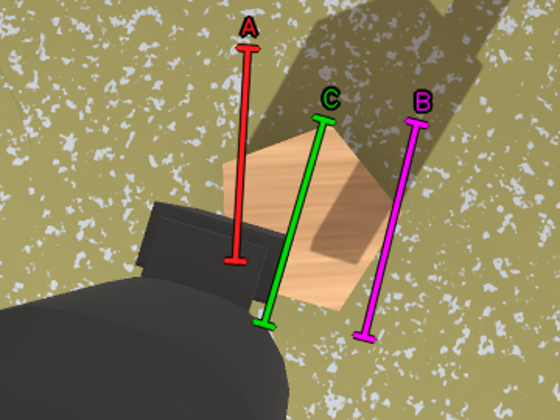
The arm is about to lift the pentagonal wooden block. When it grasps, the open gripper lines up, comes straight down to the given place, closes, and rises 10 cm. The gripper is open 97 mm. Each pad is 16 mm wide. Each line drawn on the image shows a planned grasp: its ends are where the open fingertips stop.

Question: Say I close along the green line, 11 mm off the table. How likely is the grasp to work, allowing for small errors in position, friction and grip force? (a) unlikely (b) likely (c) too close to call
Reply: b
